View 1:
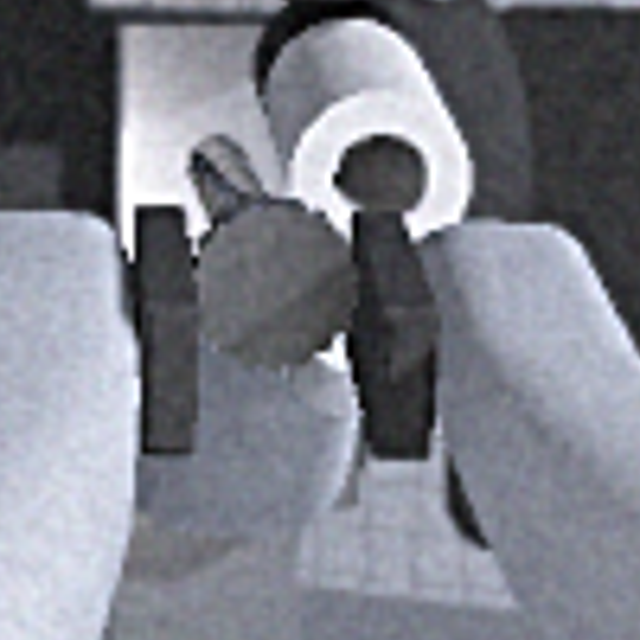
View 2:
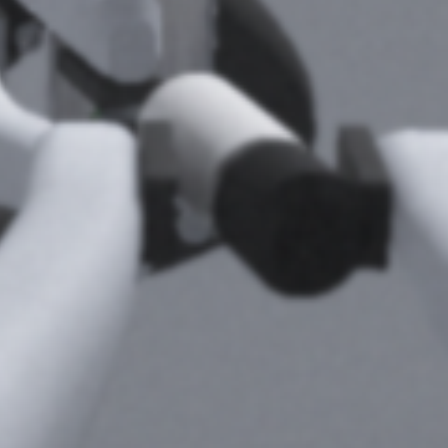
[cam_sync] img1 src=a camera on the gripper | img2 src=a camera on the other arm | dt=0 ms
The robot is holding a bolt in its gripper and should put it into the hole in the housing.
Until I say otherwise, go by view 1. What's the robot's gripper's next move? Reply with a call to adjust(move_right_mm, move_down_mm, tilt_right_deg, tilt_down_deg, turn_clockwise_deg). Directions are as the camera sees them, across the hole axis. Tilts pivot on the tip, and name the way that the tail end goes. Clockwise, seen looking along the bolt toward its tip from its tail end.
adjust(8.1, 0.9, -2, 2, 0)
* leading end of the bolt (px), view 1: (216, 162)
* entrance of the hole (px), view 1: (380, 179)
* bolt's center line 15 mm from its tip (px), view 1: (247, 229)
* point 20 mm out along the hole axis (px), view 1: (427, 290)
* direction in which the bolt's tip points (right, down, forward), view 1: [-0.05, -0.28, 0.96]
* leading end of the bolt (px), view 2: (196, 226)
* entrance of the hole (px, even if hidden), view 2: (192, 129)
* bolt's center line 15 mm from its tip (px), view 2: (153, 167)
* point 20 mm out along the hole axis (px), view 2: (126, 69)
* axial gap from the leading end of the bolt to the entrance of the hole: 0 mm
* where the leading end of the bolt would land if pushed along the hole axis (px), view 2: (197, 227)
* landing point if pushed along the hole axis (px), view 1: (216, 161)
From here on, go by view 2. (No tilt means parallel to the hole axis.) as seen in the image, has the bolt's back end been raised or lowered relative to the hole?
it's been raised.
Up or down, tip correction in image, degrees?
Up 1.9°
